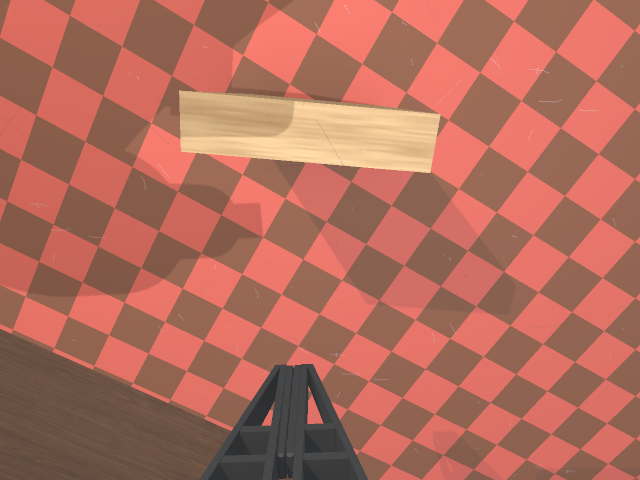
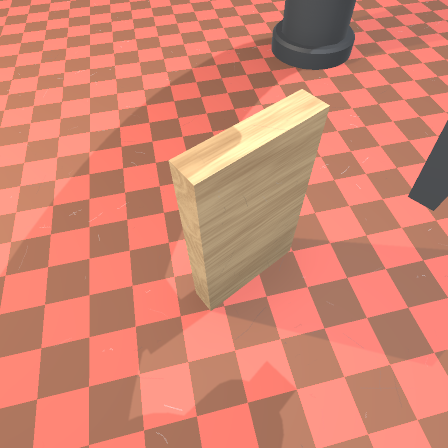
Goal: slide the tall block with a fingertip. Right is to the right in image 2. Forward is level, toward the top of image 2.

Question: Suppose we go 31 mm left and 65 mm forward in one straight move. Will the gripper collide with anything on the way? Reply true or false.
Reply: false
